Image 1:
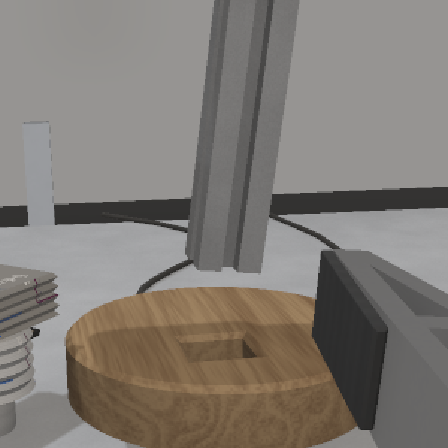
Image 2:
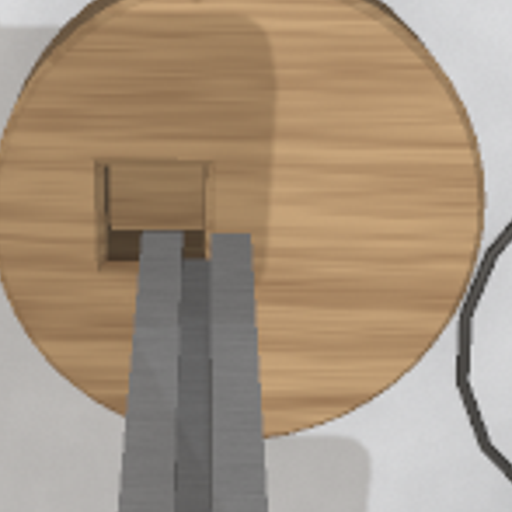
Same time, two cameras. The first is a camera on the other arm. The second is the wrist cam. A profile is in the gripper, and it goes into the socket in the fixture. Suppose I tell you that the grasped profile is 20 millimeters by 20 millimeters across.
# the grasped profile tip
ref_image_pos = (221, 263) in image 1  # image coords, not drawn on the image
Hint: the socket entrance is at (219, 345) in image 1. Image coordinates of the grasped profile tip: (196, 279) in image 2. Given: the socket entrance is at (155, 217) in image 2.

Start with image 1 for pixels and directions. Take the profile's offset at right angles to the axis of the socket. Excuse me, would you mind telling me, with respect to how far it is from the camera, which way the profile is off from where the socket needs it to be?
Too far from the camera
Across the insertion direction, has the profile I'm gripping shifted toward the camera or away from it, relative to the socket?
It has shifted away from the camera.
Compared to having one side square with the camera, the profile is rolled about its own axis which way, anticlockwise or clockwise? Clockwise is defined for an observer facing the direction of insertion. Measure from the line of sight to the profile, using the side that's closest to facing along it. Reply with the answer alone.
Anticlockwise
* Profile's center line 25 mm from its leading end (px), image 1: (231, 186)
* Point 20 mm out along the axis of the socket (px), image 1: (219, 285)
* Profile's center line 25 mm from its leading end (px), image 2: (195, 353)
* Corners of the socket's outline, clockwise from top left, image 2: (103, 168), (206, 169), (205, 265), (106, 264)
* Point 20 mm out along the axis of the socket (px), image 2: (153, 255)
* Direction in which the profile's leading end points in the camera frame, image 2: [0.00, -0.61, 0.79]
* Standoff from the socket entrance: 25.0 mm
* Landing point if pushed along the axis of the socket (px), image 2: (194, 230)
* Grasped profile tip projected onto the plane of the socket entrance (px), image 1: (221, 337)
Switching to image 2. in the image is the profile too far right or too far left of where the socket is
too far right
